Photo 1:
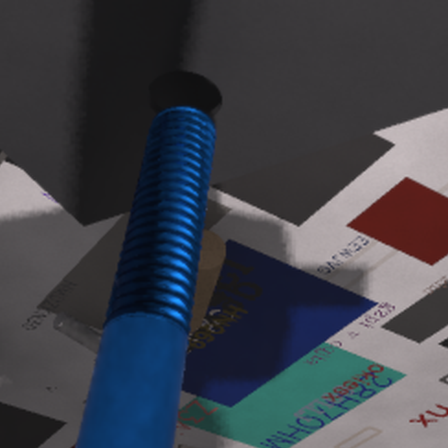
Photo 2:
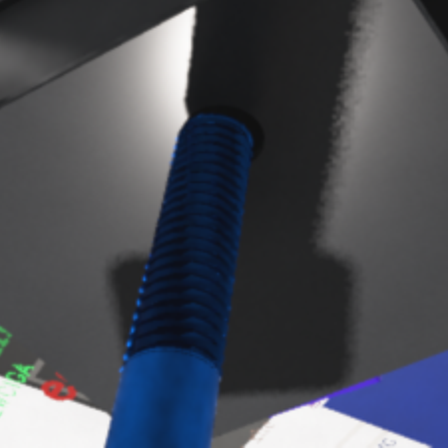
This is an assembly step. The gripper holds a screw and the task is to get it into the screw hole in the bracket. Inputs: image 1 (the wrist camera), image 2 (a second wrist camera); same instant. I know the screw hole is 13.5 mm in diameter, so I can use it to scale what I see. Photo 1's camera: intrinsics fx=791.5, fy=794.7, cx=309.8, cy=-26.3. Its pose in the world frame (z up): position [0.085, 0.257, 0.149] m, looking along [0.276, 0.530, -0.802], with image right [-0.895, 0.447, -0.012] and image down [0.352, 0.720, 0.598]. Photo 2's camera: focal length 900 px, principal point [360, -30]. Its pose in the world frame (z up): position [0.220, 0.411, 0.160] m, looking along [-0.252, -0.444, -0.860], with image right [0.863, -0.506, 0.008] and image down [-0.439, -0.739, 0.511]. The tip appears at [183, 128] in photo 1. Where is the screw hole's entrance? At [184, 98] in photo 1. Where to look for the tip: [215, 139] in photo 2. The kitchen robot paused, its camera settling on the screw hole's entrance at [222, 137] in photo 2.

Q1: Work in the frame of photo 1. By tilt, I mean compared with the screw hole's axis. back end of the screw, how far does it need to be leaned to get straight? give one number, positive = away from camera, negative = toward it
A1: +3°

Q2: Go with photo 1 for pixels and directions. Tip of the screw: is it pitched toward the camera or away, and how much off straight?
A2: Away, 3°

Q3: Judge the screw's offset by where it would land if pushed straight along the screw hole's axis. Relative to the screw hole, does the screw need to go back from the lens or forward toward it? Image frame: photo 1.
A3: Forward toward the lens, 3 mm.

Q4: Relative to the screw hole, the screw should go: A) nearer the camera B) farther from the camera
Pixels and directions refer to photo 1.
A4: A

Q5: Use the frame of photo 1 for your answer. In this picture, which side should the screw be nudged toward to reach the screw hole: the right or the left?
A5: It should be nudged toward the left.

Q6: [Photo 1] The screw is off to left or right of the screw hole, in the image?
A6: Right
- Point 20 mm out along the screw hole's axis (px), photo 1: [167, 189]
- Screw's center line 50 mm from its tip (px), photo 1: [130, 415]
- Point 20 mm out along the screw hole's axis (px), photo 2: [205, 232]
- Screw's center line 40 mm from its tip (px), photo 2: [170, 379]
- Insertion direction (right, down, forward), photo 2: [-0.01, -0.51, 0.86]
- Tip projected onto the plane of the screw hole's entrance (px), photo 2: [219, 121]
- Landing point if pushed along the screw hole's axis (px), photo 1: [187, 111]
